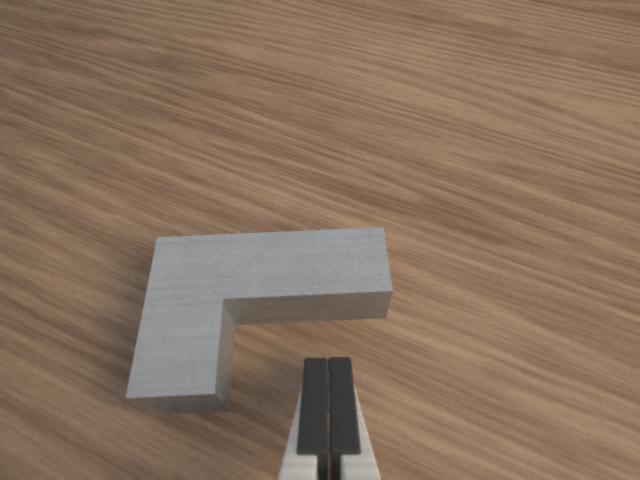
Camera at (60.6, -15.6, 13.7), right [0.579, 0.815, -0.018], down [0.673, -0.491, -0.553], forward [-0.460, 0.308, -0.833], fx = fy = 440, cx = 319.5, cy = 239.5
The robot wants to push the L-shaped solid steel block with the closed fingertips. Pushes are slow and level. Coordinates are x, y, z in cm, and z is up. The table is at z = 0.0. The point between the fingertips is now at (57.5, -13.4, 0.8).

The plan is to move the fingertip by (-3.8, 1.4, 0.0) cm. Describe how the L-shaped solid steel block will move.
It slides, and turns counterclockwise by about 30° (seen from above).

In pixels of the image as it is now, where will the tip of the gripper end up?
(295, 261)
